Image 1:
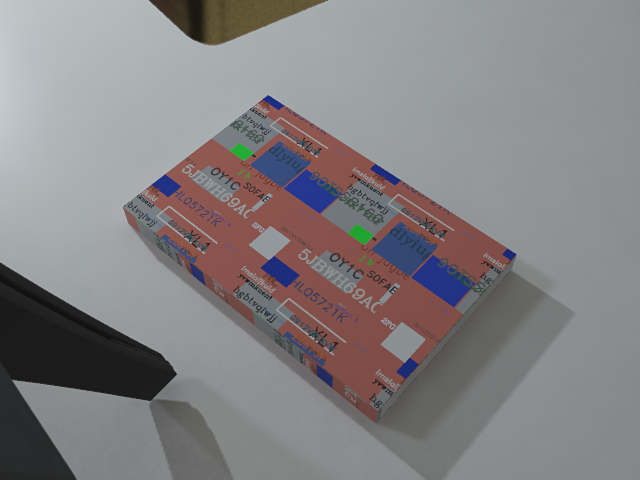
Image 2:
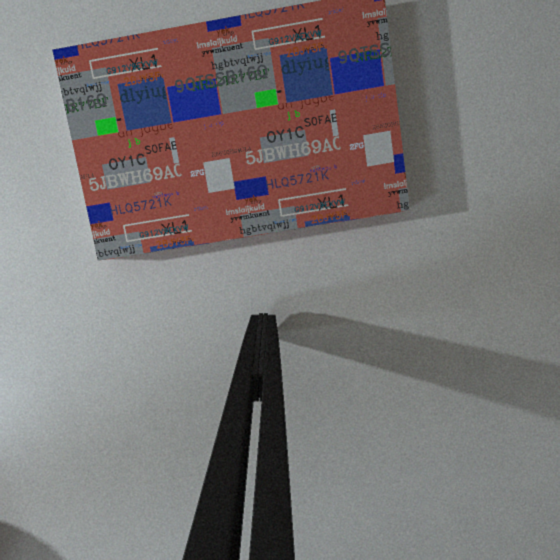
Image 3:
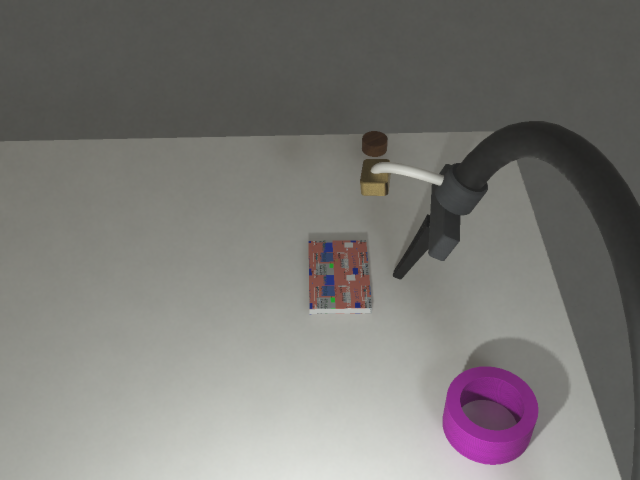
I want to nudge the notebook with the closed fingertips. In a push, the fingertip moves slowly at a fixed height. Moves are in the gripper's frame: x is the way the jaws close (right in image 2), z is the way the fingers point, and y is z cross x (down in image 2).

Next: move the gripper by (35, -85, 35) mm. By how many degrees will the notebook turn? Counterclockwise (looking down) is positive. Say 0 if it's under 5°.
33
